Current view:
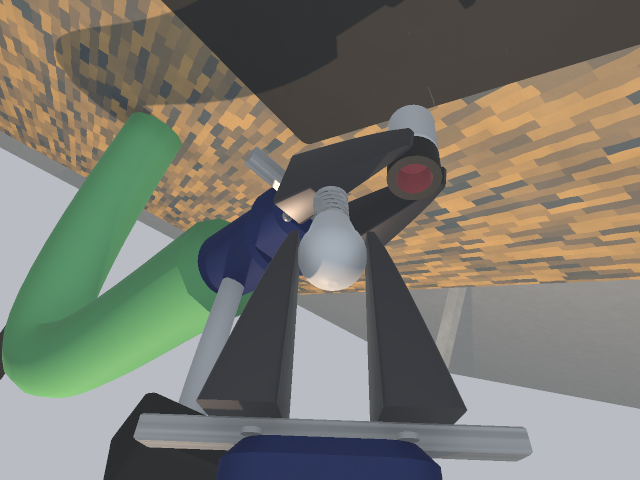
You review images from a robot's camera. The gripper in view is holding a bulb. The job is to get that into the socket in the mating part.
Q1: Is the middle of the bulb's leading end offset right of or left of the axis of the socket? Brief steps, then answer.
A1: Leading end at (330, 197), socket at (414, 179)
Gap along the axis ≈ 10.6 mm
Pushed straight in, it lands at (333, 182)
Its miss has a component of 79.7 px left
Scale that way ≈ 2.46 px/mm
Offset = 79.7 / 2.46 = 32.4 mm
=> left
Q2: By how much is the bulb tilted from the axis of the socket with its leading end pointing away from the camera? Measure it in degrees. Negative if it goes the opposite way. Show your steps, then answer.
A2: Leading end at (330, 197)
30 mm back along its center line: (332, 257)
If it were straight, that would be at (320, 252)
The difference has a component of 5.2 px away from the camera
At about 1.98 px/mm, that's 5.2 / 1.98 = 2.6 mm
Its back end leans asin(2.6 / 30) = 5° that way, so its leading end points toward the camera
=> -5
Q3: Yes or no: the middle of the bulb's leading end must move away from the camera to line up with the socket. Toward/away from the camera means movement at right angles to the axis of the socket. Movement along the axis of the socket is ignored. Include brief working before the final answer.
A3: Leading end at (330, 197), socket at (414, 179)
Gap along the axis ≈ 10.6 mm
Pushed straight in, it lands at (333, 182)
Its miss has a component of 7.3 px away from the camera
Scale that way ≈ 2.0 px/mm
Offset = 7.3 / 2.0 = 3.6 mm
=> no
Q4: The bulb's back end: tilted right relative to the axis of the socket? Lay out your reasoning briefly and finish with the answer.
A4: Leading end at (330, 197)
30 mm back along its center line: (332, 257)
If it were straight, that would be at (320, 252)
The difference has a component of 11.6 px right
At about 2.87 px/mm, that's 11.6 / 2.87 = 4.0 mm
Its back end leans asin(4.0 / 30) = 8° that way, so its leading end points left
=> yes
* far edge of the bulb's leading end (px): (331, 209)
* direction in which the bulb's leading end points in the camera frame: [0.01, -0.75, 0.66]
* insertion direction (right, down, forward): [0.14, -0.69, 0.71]
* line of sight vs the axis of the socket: 36°
